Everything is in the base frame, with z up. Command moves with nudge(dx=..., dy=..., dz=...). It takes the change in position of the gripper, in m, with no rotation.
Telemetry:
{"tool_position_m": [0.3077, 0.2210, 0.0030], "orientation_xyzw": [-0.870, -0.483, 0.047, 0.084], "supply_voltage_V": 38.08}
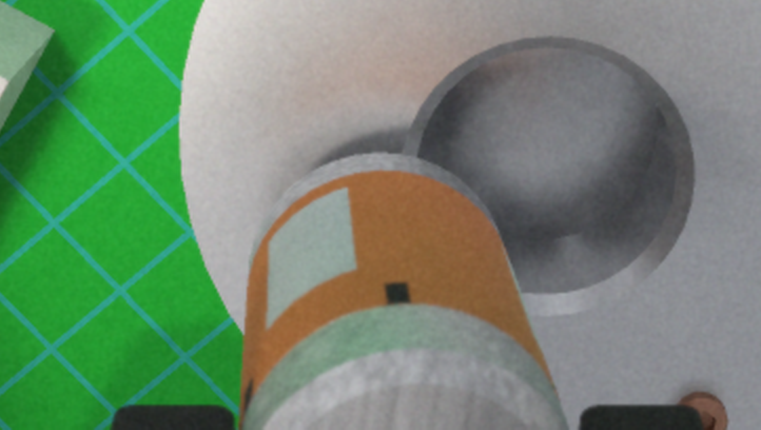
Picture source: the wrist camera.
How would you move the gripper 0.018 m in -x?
nudge(dx=-0.0180, dy=0.0000, dz=0.0000)
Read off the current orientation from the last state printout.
[-0.870, -0.483, 0.047, 0.084]
